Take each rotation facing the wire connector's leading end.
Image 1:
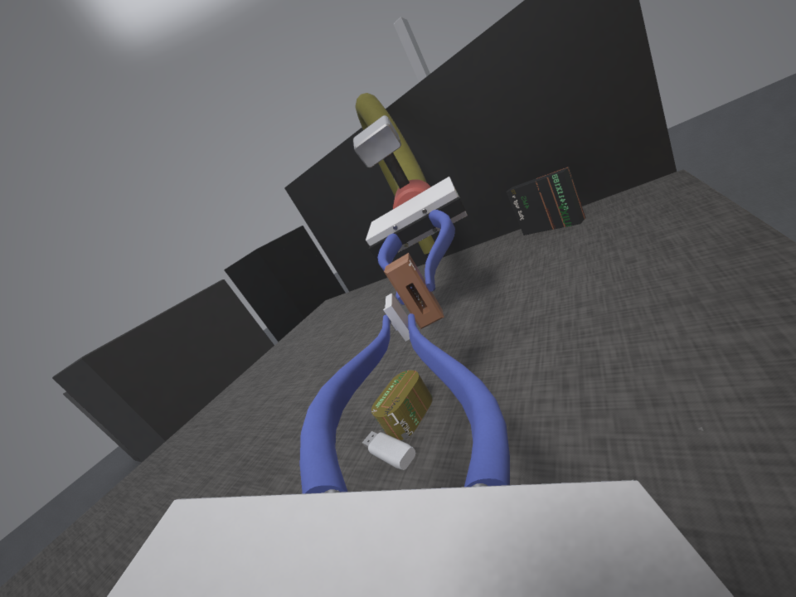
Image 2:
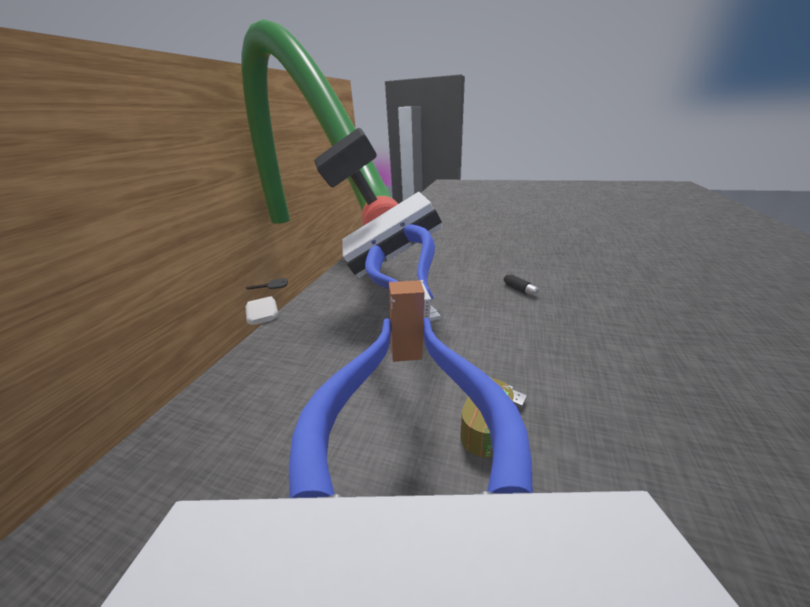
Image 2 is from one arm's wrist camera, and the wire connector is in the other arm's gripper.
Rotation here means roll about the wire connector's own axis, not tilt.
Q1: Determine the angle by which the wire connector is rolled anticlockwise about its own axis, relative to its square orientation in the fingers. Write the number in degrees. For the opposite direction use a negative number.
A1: -30
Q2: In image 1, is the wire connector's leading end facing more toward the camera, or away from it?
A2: away
